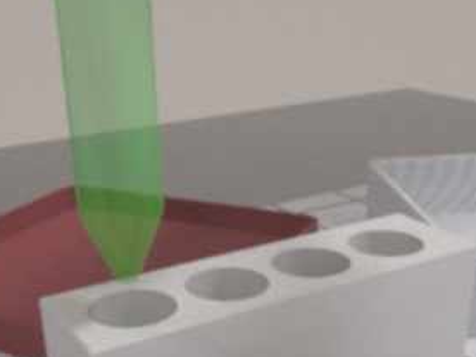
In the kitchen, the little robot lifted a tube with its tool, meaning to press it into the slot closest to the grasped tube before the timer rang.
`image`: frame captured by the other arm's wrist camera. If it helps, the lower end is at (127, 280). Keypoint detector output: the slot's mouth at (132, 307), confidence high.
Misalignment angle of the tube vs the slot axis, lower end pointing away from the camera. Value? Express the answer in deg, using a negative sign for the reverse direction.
0
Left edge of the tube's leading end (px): (117, 280)
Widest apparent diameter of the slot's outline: 91 px
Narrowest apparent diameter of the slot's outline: 38 px
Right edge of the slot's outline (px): (177, 304)
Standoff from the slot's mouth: 9.9 mm
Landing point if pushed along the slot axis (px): (129, 309)
